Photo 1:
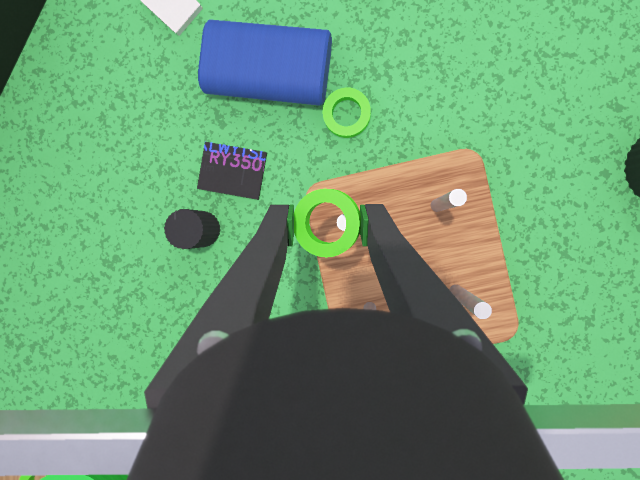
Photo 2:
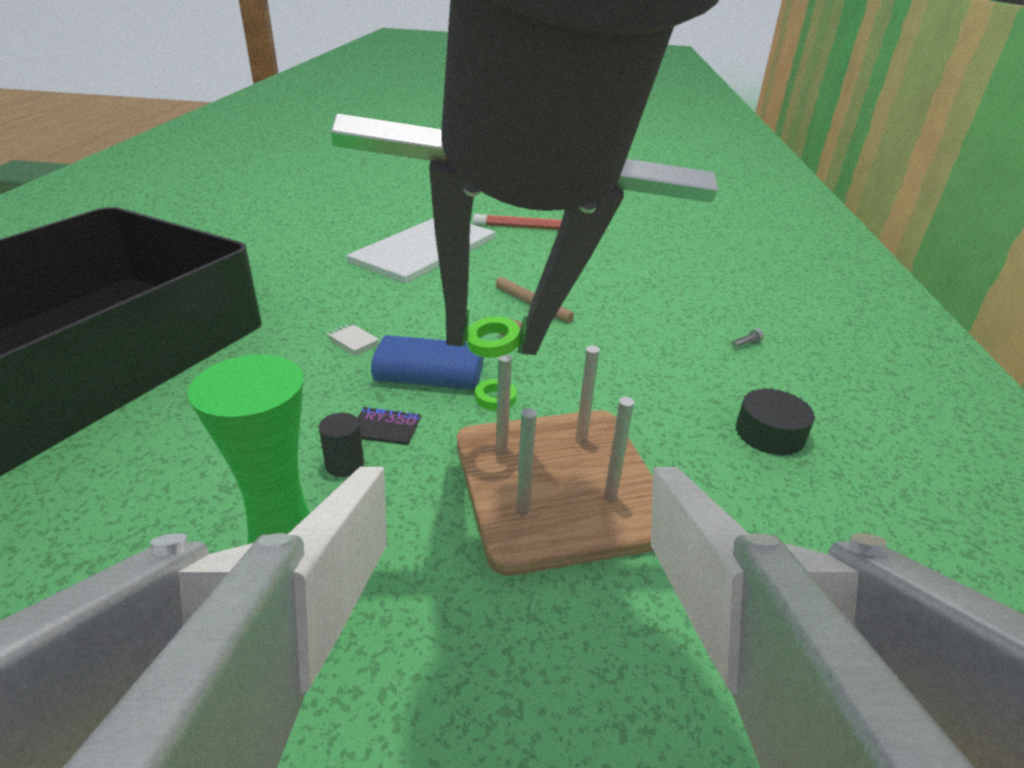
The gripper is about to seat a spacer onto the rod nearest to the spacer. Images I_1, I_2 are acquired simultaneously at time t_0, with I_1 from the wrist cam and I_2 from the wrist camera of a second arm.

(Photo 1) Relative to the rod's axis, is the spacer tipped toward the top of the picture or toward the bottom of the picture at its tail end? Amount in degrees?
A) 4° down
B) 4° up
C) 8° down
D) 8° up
A
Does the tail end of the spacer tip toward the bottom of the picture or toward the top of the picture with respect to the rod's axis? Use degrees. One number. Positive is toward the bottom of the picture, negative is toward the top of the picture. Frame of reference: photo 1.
4
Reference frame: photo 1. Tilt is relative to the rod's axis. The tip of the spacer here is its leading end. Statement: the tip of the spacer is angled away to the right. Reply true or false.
true
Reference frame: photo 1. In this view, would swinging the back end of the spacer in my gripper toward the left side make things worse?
Yes
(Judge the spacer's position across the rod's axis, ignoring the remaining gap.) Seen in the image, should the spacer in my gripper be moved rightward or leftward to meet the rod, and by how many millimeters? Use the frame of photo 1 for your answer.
Rightward, 5.1 mm
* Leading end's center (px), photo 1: (329, 222)
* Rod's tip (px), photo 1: (345, 222)
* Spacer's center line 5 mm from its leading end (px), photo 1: (325, 223)
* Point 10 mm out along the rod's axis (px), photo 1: (343, 221)
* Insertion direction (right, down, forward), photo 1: [0.10, -0.01, 1.00]
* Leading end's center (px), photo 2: (493, 342)
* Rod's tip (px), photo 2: (505, 357)
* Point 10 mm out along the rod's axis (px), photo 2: (505, 338)
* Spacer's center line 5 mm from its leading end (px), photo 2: (492, 332)
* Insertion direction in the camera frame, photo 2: [-0.04, 0.82, 0.57]
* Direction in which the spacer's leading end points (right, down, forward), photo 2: [0.08, 0.77, 0.63]
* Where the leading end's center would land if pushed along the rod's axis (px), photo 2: (493, 357)
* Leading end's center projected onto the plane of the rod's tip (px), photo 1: (331, 222)
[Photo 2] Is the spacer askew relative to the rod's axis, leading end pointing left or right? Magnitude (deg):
Right, 7°
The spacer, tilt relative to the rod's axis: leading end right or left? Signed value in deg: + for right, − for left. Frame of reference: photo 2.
7
